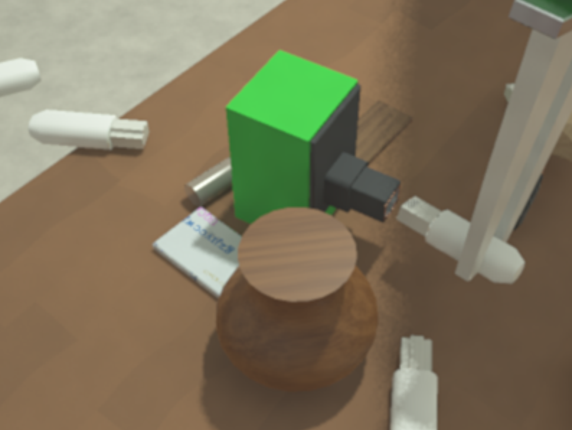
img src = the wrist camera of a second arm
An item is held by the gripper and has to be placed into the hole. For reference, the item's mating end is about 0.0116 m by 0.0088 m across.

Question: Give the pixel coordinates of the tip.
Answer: (405, 207)
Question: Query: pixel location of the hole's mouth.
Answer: (392, 202)
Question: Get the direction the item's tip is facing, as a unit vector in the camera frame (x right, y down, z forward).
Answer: [-0.80, -0.49, 0.34]
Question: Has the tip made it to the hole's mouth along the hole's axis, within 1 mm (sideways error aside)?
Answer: No
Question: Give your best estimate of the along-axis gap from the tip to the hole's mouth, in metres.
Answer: 0.0060
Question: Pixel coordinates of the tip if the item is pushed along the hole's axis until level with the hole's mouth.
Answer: (392, 202)
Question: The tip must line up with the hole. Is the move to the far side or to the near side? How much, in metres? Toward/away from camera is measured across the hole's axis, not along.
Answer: Hard to tell from this view: somewhere between 0.0080 m to the near side and 0.0030 m to the far side. A closer look or another angle would help.
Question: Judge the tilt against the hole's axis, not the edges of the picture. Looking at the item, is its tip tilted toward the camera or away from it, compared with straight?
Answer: away
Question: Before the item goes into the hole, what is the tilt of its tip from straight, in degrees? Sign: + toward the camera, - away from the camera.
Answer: -6°
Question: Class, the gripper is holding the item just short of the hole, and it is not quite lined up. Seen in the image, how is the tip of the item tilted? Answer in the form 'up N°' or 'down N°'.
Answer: up 7°
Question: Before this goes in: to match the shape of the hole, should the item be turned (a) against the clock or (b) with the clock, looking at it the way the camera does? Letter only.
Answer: a
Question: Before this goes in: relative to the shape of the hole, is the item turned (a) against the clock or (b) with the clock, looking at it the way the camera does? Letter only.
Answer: b
